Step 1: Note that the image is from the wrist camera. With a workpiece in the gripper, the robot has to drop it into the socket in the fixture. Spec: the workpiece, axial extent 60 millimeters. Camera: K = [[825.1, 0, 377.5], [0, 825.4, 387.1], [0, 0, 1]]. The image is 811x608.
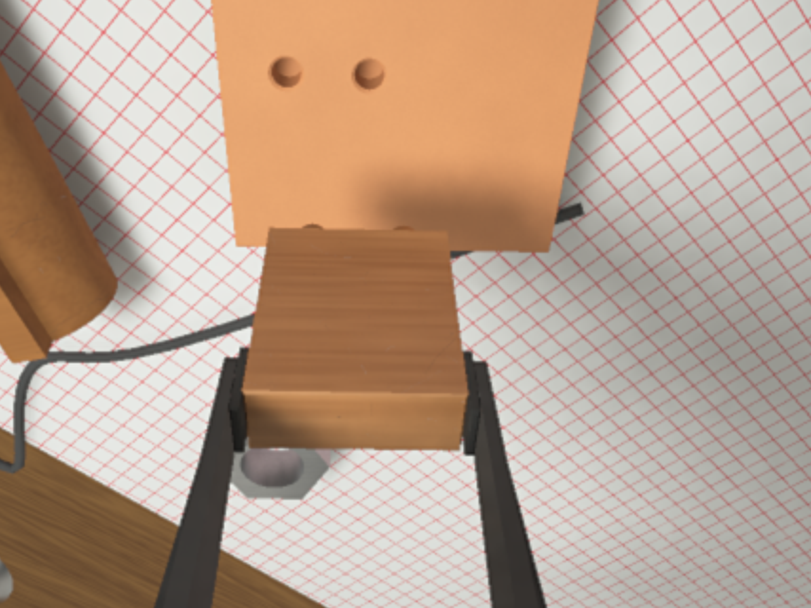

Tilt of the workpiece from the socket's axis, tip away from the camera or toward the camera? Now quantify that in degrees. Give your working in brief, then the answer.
Tip at [358, 236]
50 mm back along its center line: [355, 384]
If it were straight, that would be at [355, 382]
The difference has a component of 2.3 px away from the camera
At about 4.05 px/mm, that's 2.3 / 4.05 = 0.6 mm
Its rear end leans asin(0.6 / 50) = 1° that way, so its tip points toward the camera
So: 1° toward
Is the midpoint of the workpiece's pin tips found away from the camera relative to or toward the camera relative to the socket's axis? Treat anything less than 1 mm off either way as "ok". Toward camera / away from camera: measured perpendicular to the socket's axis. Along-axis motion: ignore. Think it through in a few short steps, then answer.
Tip at [358, 236], socket at [327, 75]
Gap along the axis ≈ 40.8 mm
Pushed straight in, it lands at [359, 154]
Its miss has a component of 76.6 px away from the camera
Scale that way ≈ 3.75 px/mm
Offset = 76.6 / 3.75 = 20.4 mm
So: Away
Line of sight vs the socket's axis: 22°
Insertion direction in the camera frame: [-0.01, -0.67, 0.74]
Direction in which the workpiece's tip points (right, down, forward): [-0.01, -0.68, 0.73]
